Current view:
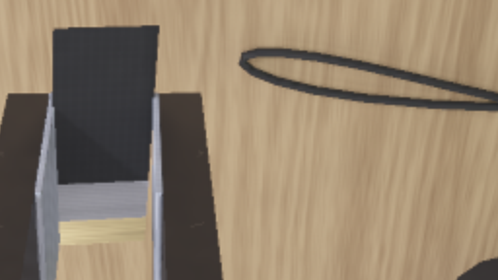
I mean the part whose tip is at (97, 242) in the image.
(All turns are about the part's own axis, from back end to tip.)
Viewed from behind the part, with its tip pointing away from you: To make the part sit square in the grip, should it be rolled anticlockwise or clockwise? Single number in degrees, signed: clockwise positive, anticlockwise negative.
11

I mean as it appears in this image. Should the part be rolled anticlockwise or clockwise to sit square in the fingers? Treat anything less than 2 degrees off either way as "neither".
Clockwise

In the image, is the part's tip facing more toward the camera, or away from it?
Away
